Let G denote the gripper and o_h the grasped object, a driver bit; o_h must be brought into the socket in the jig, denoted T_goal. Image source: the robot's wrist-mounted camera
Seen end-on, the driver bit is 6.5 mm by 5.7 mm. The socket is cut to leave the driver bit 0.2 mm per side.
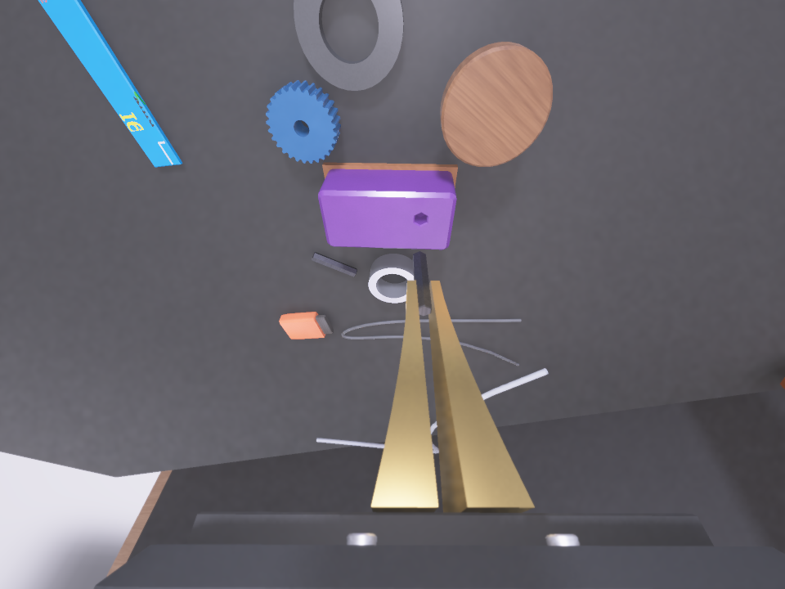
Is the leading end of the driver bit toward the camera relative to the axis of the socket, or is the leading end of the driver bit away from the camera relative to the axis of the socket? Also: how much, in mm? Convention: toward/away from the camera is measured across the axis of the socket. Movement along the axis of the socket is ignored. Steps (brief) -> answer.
Tip at (419, 256), socket at (420, 219)
Gap along the axis ≈ 25.7 mm
Pushed straight in, it lands at (418, 223)
Its miss has a component of 4.0 px away from the camera
Scale that way ≈ 1.72 px/mm
Offset = 4.0 / 1.72 = 2.3 mm
Answer: Away, 2.3 mm
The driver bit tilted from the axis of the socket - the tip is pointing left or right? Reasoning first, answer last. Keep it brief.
Tip at (419, 256)
30 mm back along its center line: (423, 308)
If it were straight, that would be at (419, 307)
The difference has a component of 4.3 px right
At about 2.66 px/mm, that's 4.3 / 2.66 = 1.6 mm
Its tail end leans asin(1.6 / 30) = 3° that way, so its tip points left
Answer: Left
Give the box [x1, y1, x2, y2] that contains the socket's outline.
[414, 213, 427, 225]
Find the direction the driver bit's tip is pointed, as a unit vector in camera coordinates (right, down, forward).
[0.00, -0.74, 0.68]
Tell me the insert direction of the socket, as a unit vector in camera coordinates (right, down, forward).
[0.06, -0.73, 0.68]
